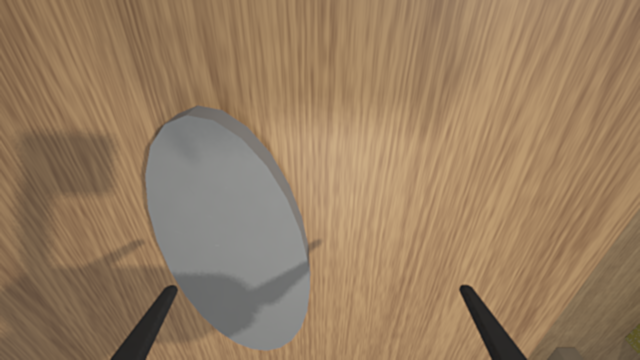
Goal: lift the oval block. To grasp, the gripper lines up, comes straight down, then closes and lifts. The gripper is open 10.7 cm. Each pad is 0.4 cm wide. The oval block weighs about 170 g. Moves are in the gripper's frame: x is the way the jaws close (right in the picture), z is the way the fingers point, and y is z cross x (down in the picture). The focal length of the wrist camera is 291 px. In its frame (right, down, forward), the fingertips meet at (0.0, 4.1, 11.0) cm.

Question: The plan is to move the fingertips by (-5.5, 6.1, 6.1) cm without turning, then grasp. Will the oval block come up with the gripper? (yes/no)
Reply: yes

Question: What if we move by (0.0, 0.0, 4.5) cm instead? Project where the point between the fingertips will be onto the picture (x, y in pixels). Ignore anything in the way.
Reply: (318, 213)

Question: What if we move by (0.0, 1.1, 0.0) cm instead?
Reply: (318, 305)

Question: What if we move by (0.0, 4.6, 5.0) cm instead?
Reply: (318, 267)

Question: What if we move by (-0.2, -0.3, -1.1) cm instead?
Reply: (312, 311)

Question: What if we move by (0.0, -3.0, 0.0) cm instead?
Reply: (318, 227)

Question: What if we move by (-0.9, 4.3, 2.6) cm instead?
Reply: (302, 299)
